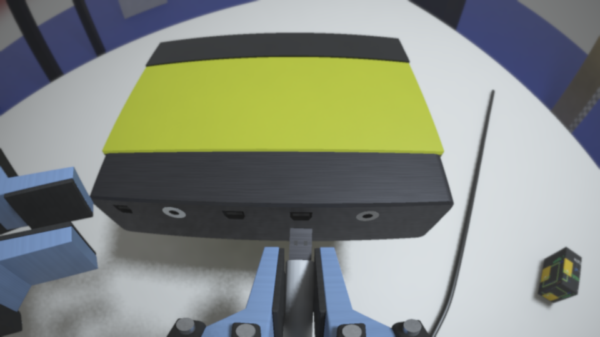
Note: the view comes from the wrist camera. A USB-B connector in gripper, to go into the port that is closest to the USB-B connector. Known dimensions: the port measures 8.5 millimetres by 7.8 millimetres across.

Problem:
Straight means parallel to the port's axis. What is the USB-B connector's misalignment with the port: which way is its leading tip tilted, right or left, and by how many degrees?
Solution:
Right, 2 degrees
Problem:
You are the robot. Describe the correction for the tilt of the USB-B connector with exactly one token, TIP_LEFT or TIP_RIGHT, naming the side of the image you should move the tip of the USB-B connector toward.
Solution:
TIP_LEFT
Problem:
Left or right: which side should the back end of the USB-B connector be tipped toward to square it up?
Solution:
Right
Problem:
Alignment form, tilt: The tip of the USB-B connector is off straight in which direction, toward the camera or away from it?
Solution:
The tip is off straight by 10° toward the camera.
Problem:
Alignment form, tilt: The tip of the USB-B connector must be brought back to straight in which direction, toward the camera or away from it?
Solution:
The tip must be brought back 10° away from the camera.
